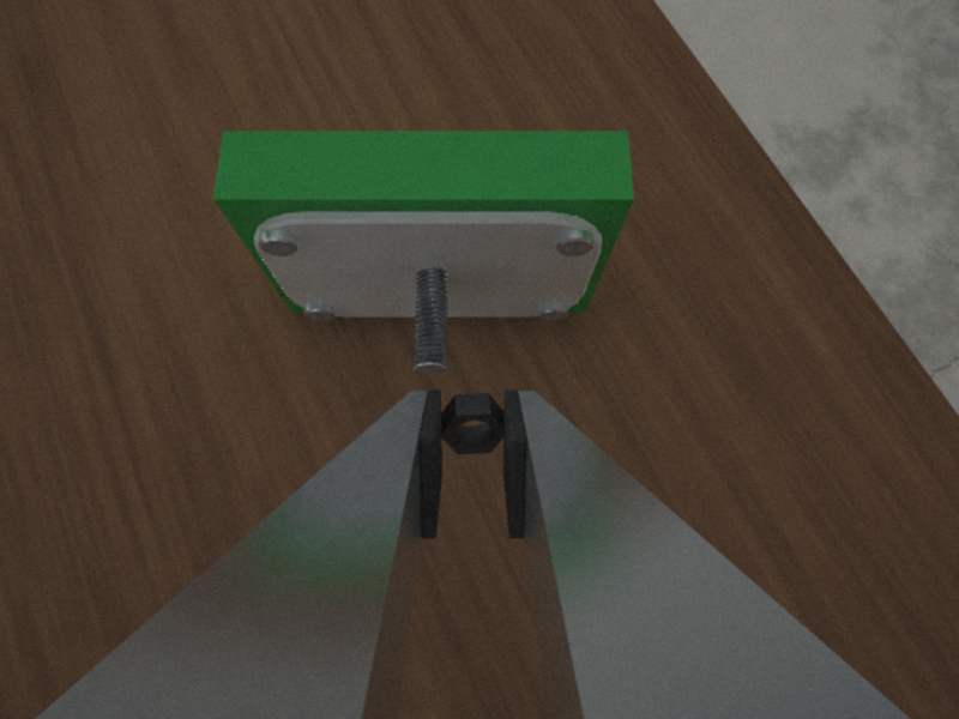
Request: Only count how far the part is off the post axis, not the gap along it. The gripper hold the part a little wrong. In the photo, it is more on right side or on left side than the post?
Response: Right side
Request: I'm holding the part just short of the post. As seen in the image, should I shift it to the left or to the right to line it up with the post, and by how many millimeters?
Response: To the left, 7.3 mm
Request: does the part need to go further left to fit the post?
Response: yes
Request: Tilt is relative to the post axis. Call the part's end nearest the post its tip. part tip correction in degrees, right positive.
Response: 2
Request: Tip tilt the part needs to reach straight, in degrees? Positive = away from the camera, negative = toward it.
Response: -31°
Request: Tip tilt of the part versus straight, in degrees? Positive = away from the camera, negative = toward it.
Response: +31°
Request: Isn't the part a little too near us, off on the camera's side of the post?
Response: Yes
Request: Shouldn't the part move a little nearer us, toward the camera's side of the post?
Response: No
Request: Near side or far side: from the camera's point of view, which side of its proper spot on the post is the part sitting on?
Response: Near side
